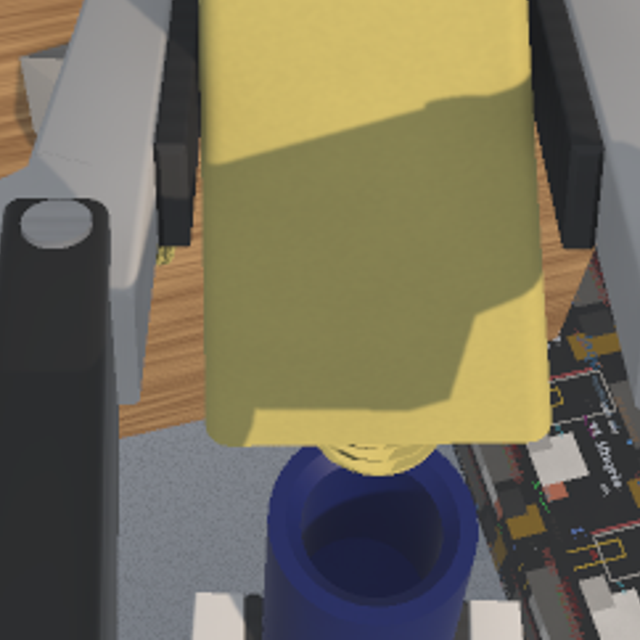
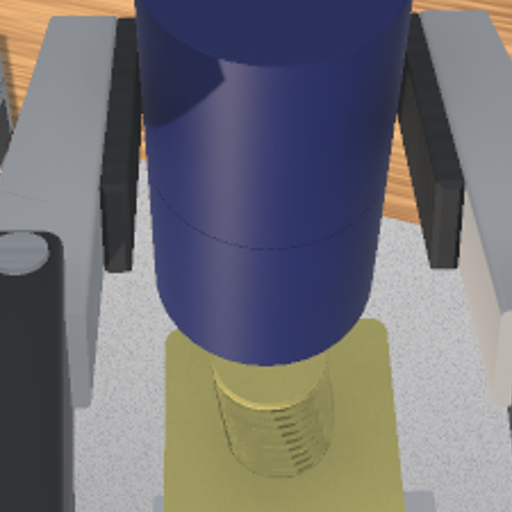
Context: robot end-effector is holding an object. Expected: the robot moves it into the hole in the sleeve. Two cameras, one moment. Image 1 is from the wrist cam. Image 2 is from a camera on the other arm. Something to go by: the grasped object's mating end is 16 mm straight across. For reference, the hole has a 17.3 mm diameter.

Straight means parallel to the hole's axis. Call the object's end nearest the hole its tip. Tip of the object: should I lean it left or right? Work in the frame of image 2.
Right.
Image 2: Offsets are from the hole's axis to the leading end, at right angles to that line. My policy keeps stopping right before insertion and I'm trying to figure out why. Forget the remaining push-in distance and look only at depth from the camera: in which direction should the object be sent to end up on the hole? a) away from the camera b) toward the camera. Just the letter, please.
b
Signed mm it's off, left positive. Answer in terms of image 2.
-1.0 mm
